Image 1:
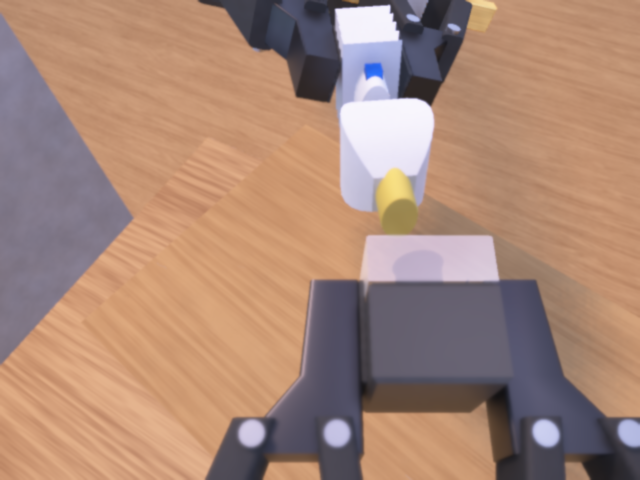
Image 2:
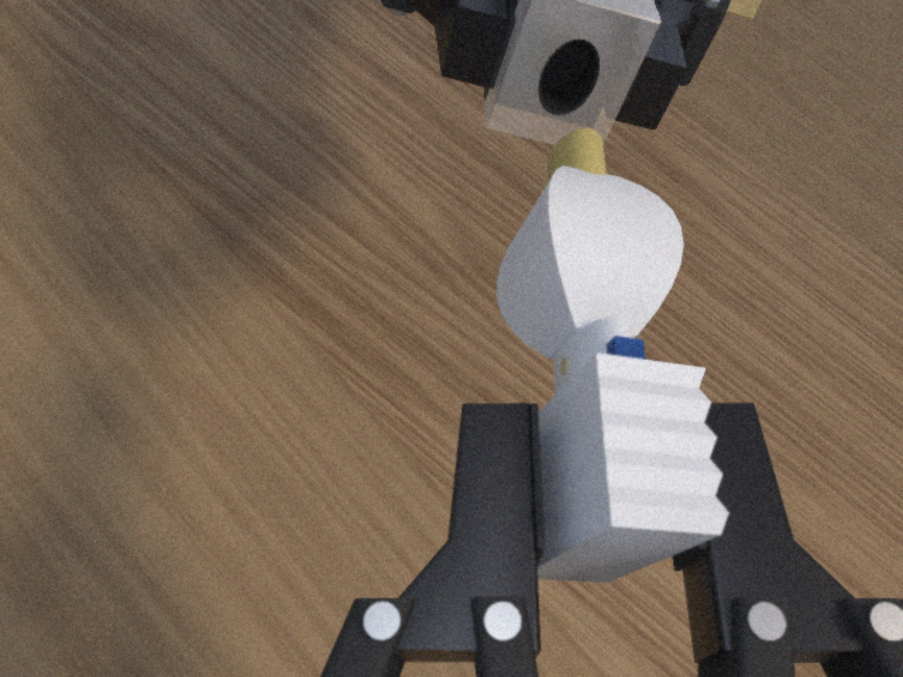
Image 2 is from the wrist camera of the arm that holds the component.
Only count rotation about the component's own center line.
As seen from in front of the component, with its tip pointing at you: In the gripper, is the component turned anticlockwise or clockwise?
Anticlockwise
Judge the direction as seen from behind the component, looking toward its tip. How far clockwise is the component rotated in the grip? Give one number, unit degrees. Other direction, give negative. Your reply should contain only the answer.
16.5
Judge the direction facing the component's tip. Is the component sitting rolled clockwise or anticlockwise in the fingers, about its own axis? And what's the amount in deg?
Anticlockwise, 16.5°
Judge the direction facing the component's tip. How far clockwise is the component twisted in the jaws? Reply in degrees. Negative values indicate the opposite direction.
-16.5
